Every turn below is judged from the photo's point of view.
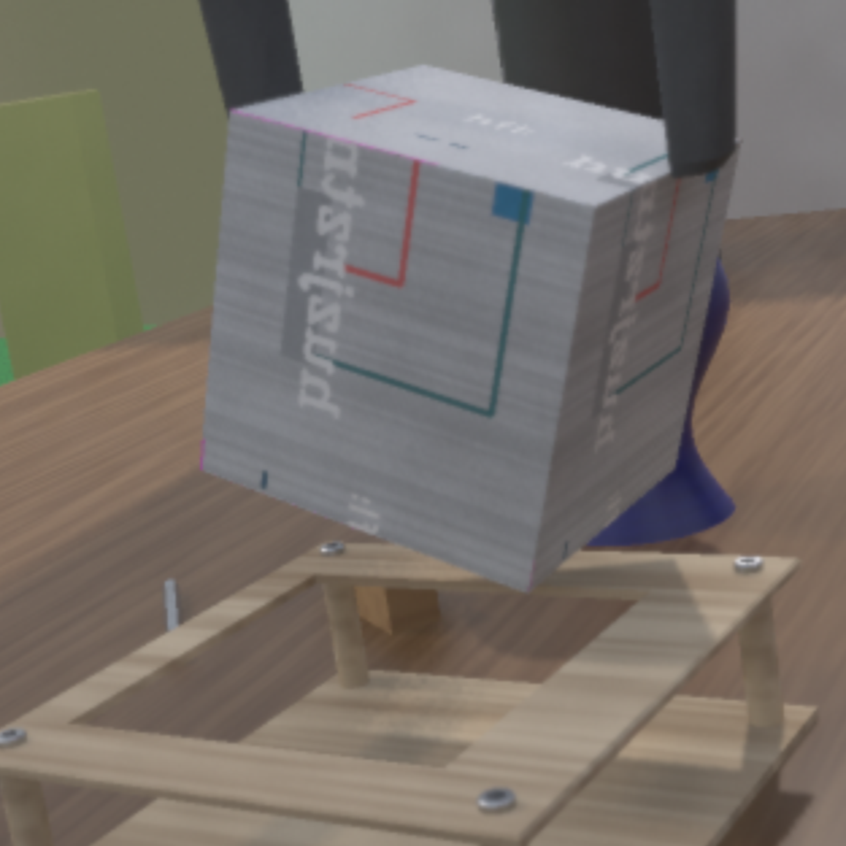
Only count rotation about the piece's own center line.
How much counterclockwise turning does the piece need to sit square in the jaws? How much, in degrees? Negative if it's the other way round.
+5
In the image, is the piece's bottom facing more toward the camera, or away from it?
away
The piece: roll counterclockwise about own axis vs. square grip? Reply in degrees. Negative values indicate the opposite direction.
-5
